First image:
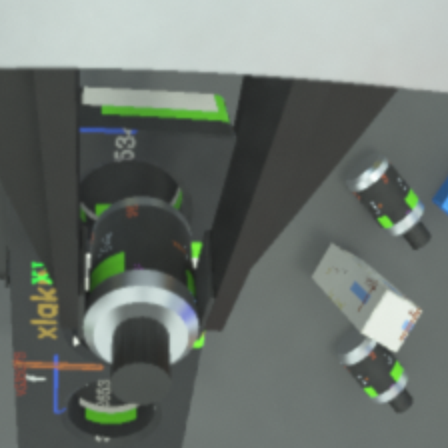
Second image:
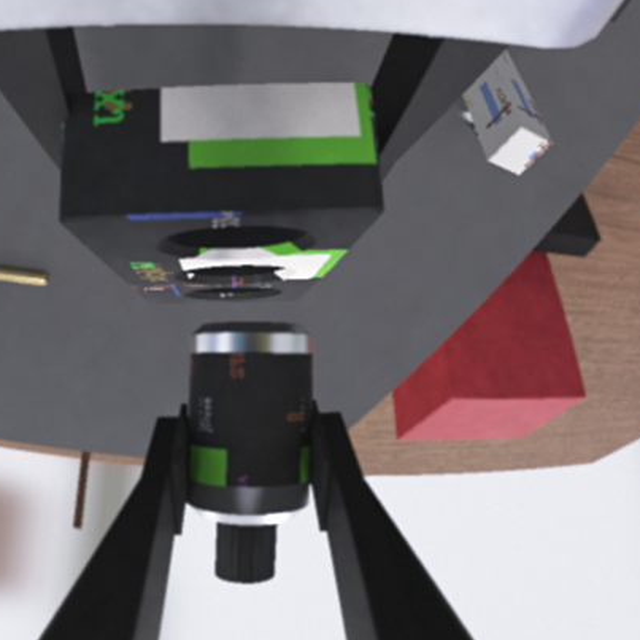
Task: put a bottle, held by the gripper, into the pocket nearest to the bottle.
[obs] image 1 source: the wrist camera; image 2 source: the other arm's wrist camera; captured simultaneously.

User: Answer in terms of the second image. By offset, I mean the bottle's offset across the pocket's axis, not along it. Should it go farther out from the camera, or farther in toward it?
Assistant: Farther out from the camera, 5 mm.

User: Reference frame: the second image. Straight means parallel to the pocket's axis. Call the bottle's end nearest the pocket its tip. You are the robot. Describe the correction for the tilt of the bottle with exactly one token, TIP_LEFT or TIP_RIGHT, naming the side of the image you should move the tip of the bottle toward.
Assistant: TIP_LEFT

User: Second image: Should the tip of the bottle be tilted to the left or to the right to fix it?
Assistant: The tip should be tilted to the left.

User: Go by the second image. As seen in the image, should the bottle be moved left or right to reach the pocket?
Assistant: Left

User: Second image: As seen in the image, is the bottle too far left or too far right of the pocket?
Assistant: Too far right
